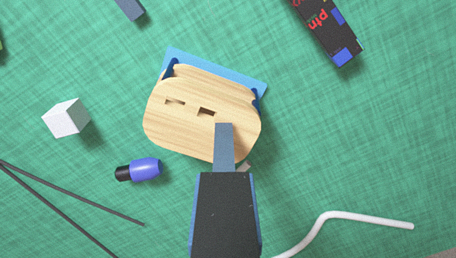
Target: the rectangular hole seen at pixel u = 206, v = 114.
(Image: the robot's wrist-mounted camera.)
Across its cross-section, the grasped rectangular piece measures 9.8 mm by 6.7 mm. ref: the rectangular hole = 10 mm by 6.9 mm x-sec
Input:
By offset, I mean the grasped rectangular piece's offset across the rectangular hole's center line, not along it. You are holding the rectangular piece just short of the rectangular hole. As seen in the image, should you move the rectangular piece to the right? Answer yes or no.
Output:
No

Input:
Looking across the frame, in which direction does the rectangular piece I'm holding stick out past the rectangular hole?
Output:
To the right.

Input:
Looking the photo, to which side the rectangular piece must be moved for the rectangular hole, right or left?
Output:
Left

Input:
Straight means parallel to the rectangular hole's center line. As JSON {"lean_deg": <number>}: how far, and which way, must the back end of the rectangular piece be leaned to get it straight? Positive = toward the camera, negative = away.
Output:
{"lean_deg": -4.9}

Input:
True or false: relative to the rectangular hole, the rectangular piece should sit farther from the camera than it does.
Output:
False

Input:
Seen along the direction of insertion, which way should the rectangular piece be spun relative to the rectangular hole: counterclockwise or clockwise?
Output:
It should be spun clockwise.

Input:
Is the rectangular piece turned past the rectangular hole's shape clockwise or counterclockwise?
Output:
counterclockwise

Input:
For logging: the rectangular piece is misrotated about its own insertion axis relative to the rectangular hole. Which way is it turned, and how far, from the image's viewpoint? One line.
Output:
counterclockwise 22.0 degrees
